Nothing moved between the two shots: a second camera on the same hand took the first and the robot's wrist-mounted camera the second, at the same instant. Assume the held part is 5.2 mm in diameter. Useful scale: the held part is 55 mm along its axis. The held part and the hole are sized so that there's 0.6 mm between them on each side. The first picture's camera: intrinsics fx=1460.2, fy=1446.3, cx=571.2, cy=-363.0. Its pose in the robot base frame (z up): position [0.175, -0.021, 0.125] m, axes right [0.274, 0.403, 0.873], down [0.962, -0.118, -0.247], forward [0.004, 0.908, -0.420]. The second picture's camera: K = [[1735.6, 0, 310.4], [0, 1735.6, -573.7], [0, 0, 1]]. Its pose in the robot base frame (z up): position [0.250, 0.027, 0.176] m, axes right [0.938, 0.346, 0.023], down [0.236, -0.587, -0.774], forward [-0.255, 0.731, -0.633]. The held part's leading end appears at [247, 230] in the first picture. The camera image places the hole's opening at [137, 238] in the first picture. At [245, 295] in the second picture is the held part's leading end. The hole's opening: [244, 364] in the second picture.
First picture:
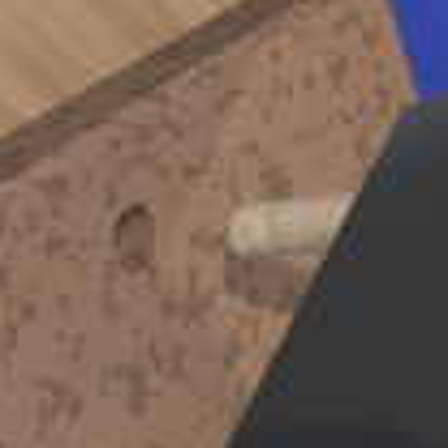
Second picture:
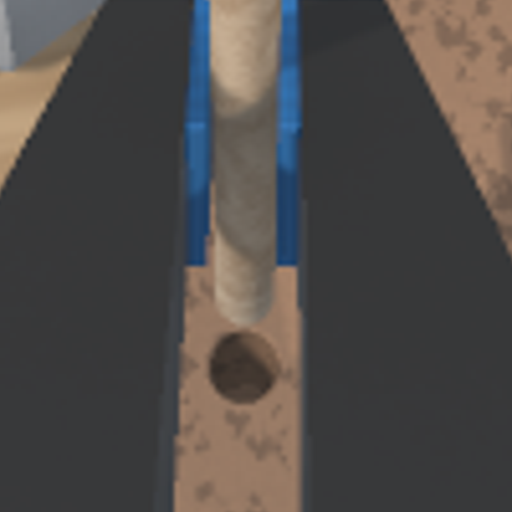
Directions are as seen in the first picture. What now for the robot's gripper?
It's lined up and straight, so guide it straight in.
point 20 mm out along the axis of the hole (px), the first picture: [289, 223]
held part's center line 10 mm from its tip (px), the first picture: [327, 222]
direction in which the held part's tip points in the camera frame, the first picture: [-0.87, 0.25, 0.42]
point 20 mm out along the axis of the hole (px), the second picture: [244, 264]
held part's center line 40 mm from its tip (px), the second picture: [244, 45]
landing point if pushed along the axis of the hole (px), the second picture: [245, 367]
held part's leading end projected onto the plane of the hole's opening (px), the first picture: [137, 240]
